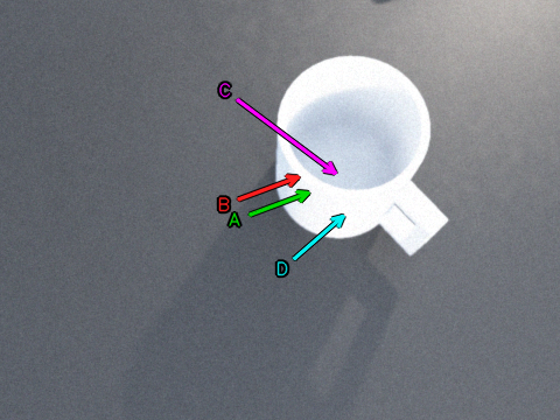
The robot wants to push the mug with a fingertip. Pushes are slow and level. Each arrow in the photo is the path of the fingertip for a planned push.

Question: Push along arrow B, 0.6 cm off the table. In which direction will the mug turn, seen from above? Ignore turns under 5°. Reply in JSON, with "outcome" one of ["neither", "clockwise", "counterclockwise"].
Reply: {"outcome": "clockwise"}
